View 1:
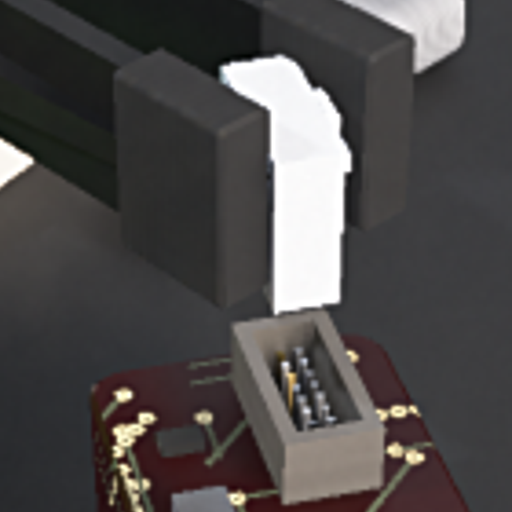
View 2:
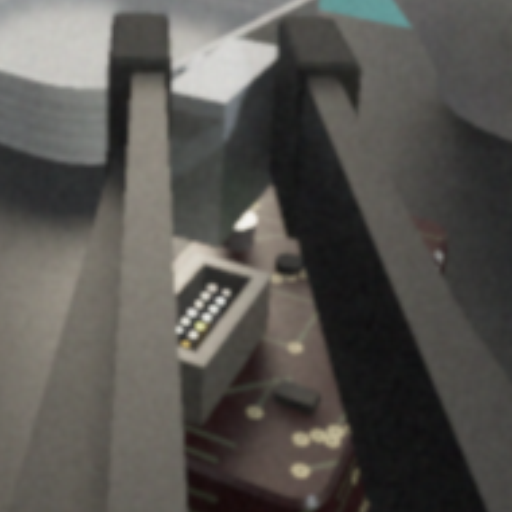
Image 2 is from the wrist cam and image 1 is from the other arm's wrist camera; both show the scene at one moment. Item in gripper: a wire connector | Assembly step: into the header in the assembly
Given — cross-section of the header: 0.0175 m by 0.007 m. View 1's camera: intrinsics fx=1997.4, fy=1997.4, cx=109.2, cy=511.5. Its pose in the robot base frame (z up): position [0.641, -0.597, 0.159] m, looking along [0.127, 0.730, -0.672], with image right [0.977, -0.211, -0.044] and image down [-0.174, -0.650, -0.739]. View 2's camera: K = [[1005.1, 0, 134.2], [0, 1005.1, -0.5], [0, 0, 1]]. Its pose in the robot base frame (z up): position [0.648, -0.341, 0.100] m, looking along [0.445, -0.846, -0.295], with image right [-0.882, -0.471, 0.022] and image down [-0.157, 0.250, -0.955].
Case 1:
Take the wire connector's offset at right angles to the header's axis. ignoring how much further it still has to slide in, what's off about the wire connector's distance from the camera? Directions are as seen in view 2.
it's too close
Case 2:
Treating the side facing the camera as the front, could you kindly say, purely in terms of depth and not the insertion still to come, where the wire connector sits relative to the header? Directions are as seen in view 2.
In front of it
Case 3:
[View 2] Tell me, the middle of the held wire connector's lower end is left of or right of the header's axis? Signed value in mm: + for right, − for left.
1.9
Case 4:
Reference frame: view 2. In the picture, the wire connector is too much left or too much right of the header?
Too much right
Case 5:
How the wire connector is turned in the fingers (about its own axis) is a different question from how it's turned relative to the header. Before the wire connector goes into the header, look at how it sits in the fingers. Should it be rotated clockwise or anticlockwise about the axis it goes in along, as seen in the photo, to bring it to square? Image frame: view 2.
It should be rotated anticlockwise.
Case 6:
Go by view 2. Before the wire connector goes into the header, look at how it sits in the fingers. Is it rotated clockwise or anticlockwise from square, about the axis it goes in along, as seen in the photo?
It's rotated clockwise from square.
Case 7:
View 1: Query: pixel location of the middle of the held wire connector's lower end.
(281, 260)
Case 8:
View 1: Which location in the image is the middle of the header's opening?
(305, 374)
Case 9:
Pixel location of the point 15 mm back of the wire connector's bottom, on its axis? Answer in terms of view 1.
(283, 130)
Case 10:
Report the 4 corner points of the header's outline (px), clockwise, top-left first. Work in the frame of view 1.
(251, 330), (314, 320), (363, 420), (296, 431)
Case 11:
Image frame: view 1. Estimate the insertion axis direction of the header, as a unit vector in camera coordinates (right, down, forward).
[0.04, 0.74, 0.67]
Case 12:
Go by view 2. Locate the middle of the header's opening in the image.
(200, 304)
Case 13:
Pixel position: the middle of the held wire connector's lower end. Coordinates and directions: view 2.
(220, 209)
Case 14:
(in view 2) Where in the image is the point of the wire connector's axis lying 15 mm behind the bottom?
(227, 88)
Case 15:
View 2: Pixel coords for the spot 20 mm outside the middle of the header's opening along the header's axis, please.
(207, 154)
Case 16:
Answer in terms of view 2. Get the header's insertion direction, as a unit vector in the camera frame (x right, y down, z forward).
[-0.02, 0.96, 0.29]
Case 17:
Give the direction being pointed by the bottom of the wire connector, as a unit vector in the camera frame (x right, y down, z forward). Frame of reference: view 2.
[-0.02, 0.96, 0.29]
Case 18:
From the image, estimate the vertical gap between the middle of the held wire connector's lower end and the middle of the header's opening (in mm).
14.2 mm
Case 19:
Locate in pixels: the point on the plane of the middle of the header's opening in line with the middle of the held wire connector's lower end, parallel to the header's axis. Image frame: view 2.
(215, 315)
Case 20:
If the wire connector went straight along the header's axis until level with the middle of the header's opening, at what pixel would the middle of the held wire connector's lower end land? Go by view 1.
(279, 371)
